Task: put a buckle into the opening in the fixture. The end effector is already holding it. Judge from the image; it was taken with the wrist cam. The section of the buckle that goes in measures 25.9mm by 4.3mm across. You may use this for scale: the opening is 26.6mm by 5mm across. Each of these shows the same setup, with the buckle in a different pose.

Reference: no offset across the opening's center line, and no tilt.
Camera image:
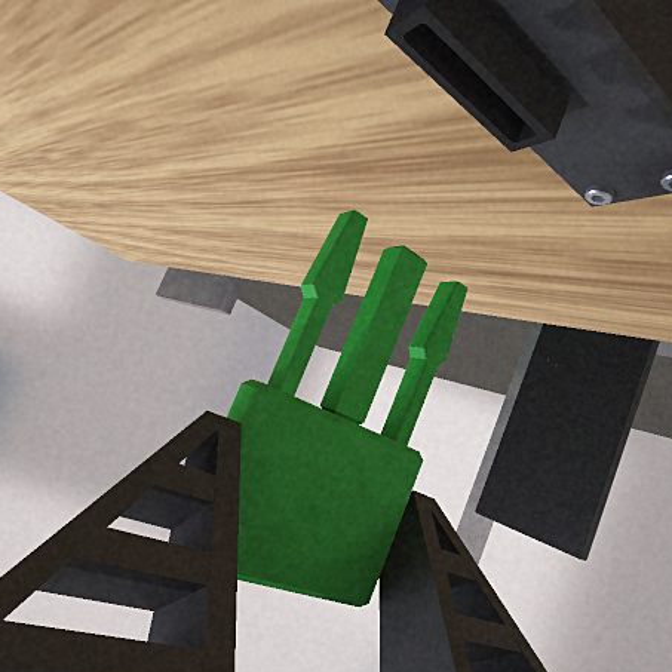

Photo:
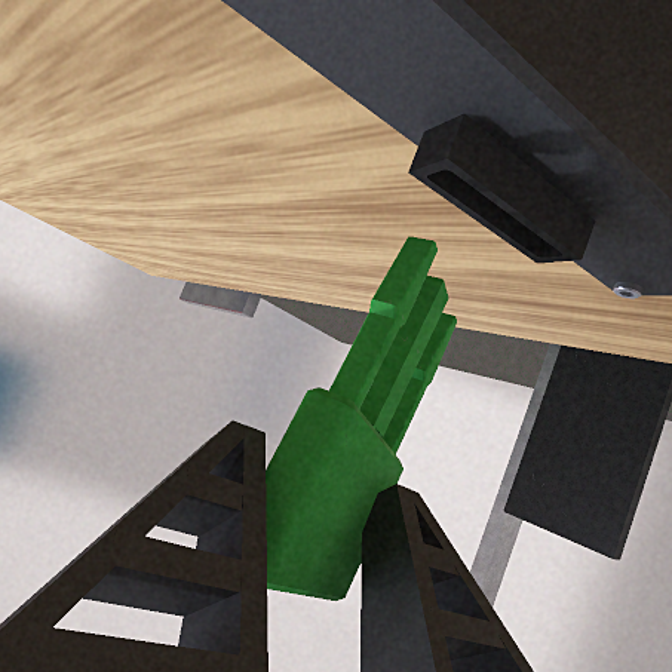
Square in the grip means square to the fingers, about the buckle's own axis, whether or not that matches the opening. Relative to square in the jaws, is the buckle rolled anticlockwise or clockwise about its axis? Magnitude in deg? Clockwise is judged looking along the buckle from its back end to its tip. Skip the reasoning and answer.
31° clockwise
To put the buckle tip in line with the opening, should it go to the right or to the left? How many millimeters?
5.5 mm right
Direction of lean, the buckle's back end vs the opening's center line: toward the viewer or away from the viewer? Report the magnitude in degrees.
10° toward
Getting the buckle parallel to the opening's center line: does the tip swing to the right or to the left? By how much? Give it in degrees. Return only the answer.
4° left
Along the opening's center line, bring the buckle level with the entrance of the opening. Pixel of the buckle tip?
[461, 214]

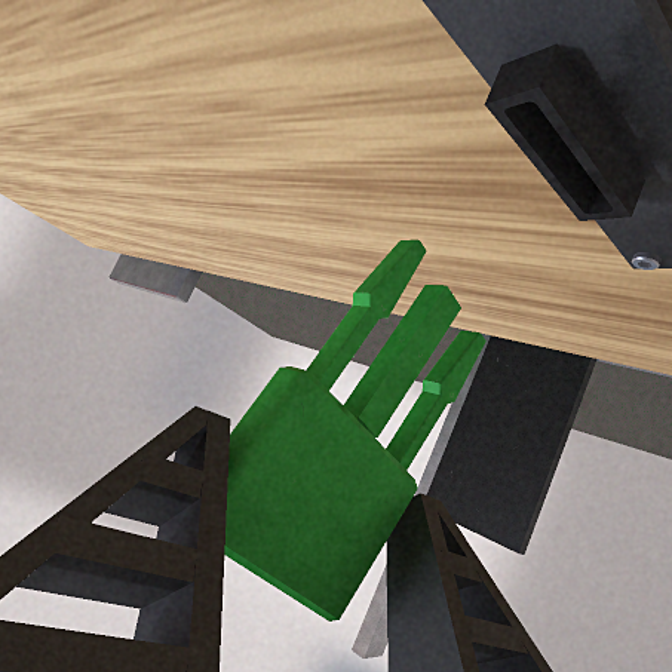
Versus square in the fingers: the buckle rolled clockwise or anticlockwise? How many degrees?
7° clockwise
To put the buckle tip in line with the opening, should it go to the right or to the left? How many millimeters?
8.9 mm right
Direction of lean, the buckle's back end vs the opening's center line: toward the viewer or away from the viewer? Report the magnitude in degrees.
11° toward
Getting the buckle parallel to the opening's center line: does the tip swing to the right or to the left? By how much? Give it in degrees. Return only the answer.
9° left
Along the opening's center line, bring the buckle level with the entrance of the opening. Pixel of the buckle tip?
[499, 164]

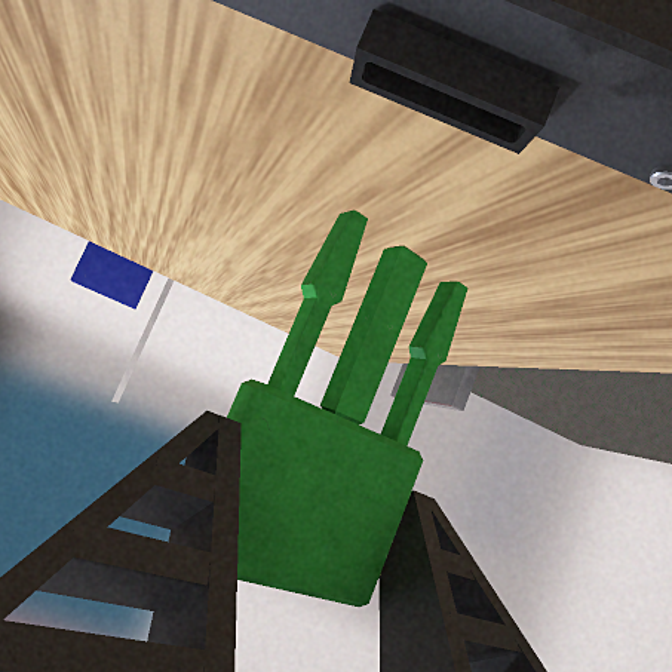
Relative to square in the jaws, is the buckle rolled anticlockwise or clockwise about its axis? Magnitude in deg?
0°
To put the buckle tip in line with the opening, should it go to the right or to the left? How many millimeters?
3.6 mm left
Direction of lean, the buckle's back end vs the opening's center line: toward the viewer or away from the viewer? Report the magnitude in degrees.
0°
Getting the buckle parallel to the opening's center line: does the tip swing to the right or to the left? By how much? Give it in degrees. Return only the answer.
0°
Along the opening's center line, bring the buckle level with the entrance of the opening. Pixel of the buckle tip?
[467, 102]

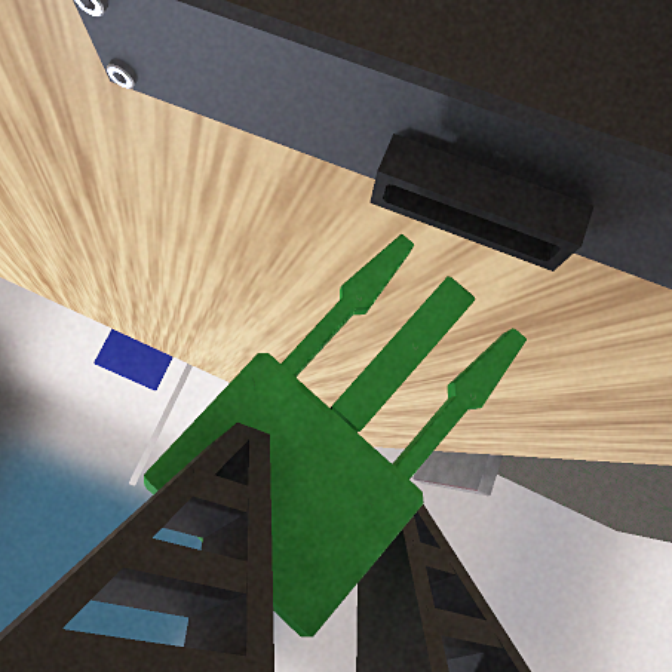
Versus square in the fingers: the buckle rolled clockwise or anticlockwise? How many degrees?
33° anticlockwise
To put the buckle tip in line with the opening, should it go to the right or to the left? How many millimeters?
2.1 mm left
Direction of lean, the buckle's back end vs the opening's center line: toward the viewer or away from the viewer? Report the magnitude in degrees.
0°
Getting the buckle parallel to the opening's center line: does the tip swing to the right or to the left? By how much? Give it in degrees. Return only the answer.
20° left
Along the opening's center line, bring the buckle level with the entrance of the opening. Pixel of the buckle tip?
[480, 232]

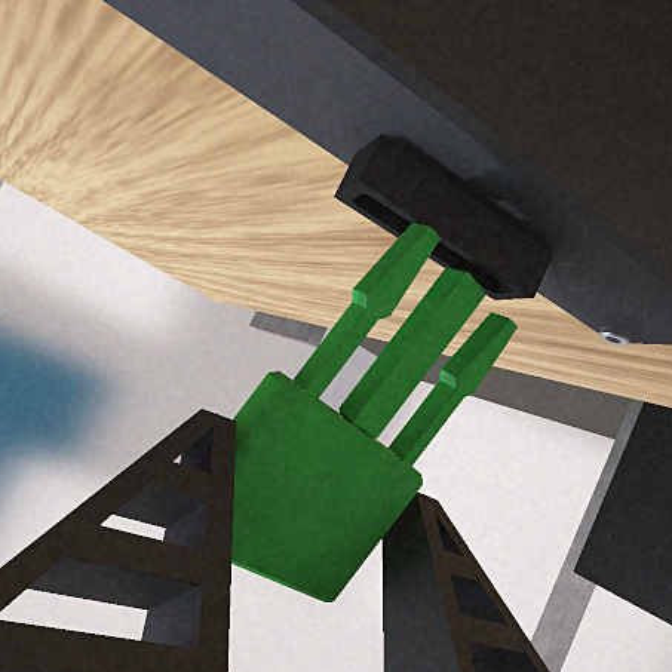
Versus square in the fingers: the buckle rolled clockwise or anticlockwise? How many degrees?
3° clockwise
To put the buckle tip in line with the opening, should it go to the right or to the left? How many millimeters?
5.9 mm left
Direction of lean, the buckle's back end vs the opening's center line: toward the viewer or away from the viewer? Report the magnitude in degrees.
3° away
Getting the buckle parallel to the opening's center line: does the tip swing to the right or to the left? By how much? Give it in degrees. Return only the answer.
12° left
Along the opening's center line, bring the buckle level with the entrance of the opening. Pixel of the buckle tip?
[473, 266]

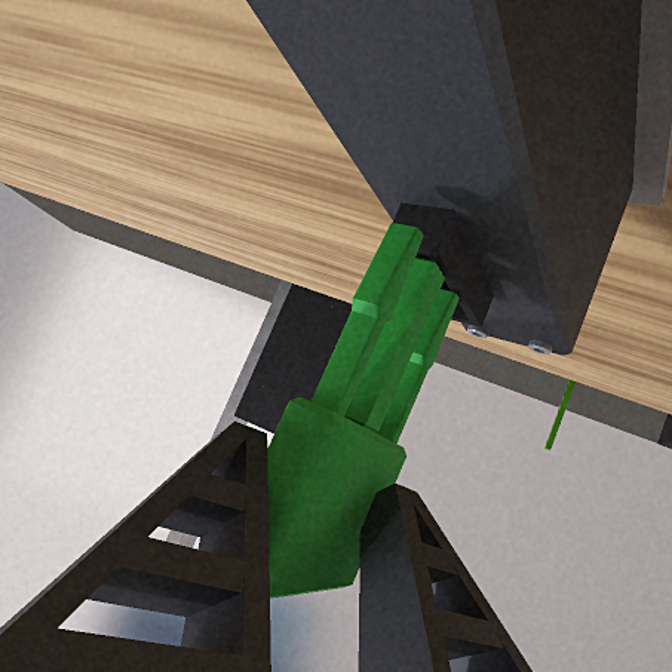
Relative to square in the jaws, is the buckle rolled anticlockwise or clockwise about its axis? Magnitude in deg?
29° clockwise
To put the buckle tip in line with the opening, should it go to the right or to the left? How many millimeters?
2.9 mm right
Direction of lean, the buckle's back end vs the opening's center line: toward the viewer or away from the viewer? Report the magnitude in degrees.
0°
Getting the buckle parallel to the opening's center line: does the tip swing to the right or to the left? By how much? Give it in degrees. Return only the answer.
1° left
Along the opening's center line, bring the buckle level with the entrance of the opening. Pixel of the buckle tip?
[430, 260]

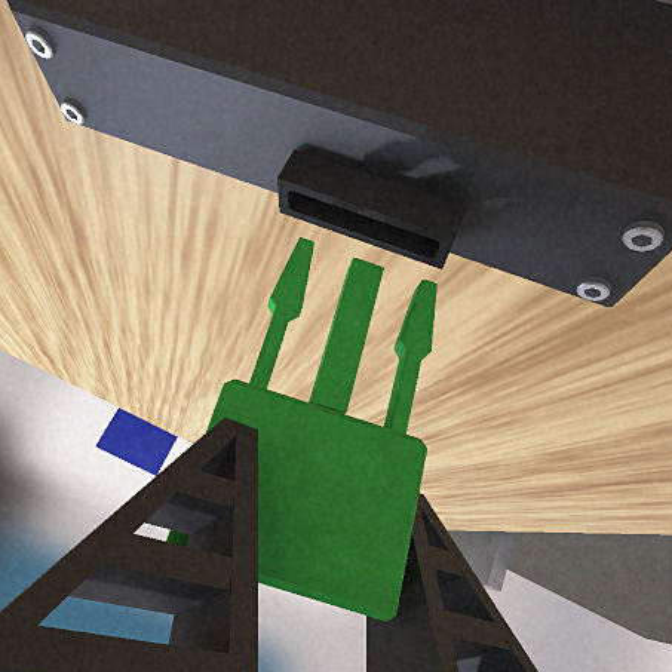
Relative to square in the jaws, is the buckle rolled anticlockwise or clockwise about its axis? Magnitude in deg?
26° anticlockwise
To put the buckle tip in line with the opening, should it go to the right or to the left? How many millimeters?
3.7 mm left
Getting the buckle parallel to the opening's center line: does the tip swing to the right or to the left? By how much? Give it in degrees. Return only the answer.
8° right
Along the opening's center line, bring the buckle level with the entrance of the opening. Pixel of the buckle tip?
[380, 235]
